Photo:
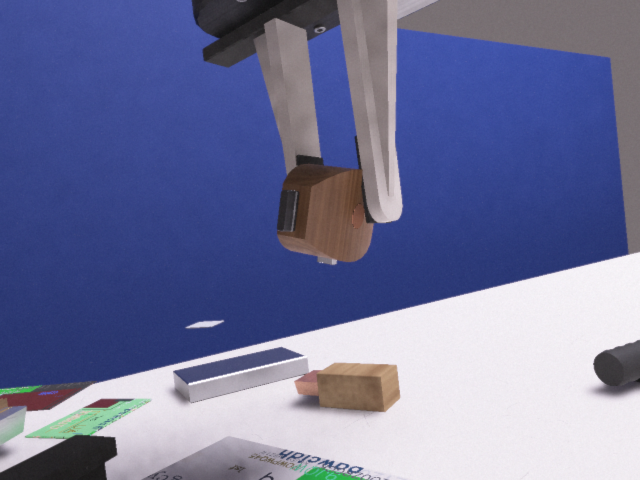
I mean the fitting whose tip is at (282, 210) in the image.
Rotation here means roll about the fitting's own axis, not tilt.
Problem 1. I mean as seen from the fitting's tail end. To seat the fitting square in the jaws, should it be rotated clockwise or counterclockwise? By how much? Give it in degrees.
18° clockwise

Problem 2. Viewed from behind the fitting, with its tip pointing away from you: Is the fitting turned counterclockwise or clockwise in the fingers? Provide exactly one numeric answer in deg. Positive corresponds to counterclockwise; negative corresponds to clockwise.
18

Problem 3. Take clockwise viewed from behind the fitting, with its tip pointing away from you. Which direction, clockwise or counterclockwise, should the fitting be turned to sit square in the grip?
Clockwise

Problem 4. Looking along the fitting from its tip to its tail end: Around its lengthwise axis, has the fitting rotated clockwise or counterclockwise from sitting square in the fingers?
Clockwise
